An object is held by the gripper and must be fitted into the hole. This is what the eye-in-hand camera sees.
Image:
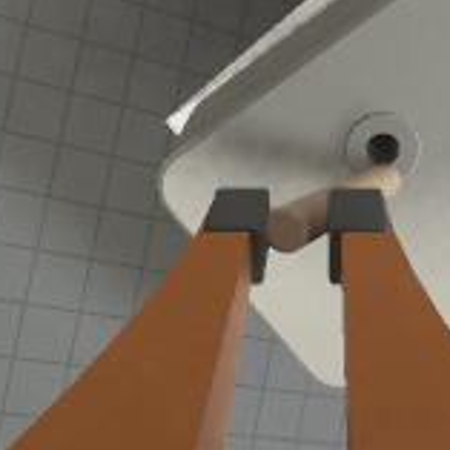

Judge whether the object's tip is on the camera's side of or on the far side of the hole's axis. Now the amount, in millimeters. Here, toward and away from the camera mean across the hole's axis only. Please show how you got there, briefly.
Tip at (386, 180), hole at (382, 149)
Gap along the axis ≈ 2.1 mm
Pushed straight in, it lands at (385, 176)
Its miss has a component of 27.1 px away from the camera
Scale that way ≈ 4.34 px/mm
Offset = 27.1 / 4.34 = 6.2 mm
Answer: Far side, 6.2 mm
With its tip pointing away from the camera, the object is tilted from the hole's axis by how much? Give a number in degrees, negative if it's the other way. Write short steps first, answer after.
Tip at (386, 180)
50 mm back along its center line: (316, 214)
If it were straight, that would be at (405, 283)
The difference has a component of 75.9 px towards the camera
At about 5.63 px/mm, that's 75.9 / 5.63 = 13.5 mm
Its back end leans asin(13.5 / 50) = 16° that way, so its tip points away from the camera
Answer: 16
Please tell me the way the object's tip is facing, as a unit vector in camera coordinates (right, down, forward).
[0.29, -0.15, 0.95]
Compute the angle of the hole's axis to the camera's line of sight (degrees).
18°
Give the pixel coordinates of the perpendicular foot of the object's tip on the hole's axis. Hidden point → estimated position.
(383, 152)
